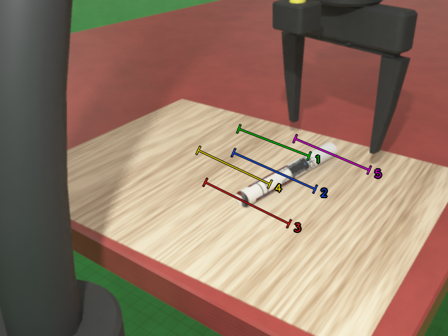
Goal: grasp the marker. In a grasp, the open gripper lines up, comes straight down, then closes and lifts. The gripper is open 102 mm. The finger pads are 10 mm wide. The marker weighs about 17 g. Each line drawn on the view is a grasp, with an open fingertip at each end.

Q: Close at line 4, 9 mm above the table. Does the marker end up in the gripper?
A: No.
